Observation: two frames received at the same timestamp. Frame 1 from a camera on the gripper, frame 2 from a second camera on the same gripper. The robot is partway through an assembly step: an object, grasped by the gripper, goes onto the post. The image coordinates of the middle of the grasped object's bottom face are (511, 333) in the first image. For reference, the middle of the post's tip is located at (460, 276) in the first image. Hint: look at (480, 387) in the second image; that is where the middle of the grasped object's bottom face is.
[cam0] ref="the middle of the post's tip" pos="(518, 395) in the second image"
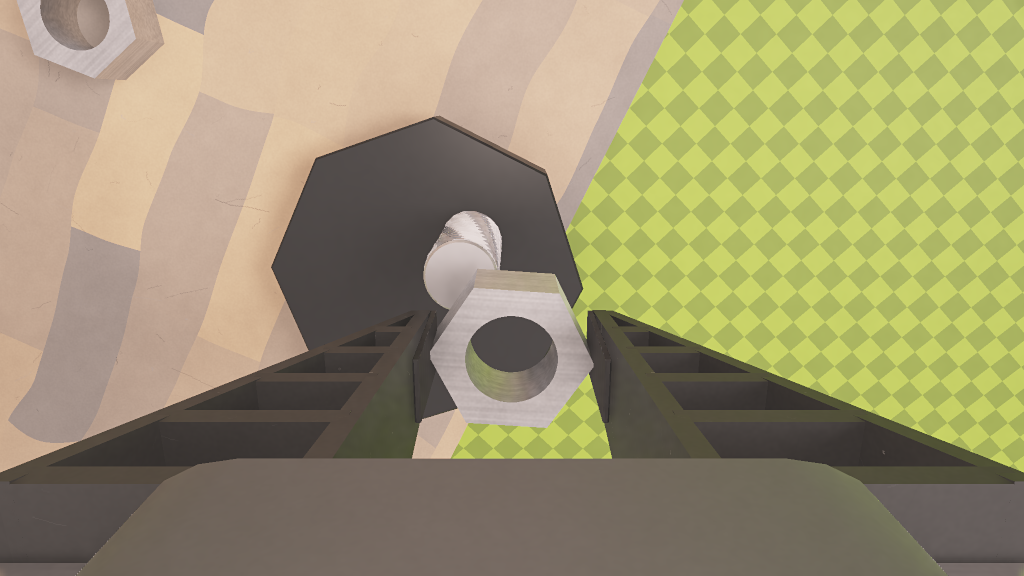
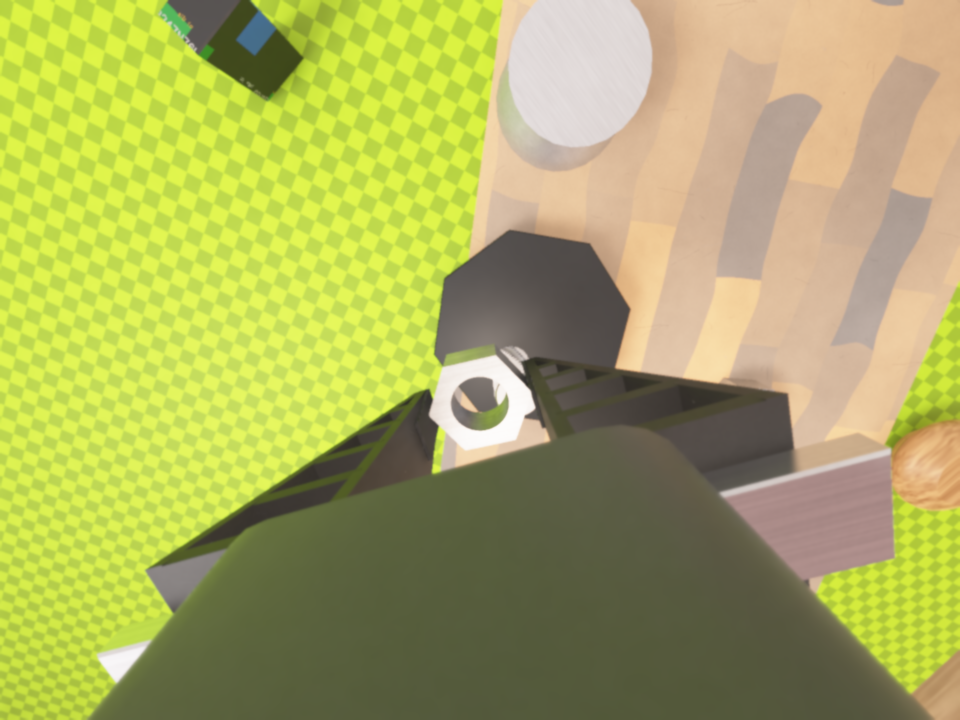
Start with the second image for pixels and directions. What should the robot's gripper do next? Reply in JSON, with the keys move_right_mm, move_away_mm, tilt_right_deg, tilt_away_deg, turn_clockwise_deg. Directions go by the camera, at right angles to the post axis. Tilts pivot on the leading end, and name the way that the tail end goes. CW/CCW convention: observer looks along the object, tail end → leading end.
{"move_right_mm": 14.8, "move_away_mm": 9.5, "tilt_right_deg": 0, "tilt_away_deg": 0, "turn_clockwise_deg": 0}
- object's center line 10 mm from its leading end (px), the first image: (511, 348)
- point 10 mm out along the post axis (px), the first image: (457, 287)
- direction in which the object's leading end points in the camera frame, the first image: [0.00, -0.28, 0.96]
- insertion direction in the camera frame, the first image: [0.00, -0.28, 0.96]
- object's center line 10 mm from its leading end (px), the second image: (480, 397)
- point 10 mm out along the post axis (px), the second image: (520, 404)
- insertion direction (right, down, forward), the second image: [0.00, -0.28, 0.96]
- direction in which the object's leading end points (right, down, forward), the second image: [0.00, -0.28, 0.96]
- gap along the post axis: 10.7 mm
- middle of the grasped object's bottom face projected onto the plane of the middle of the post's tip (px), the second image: (479, 379)
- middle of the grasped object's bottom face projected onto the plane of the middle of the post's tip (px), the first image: (511, 319)
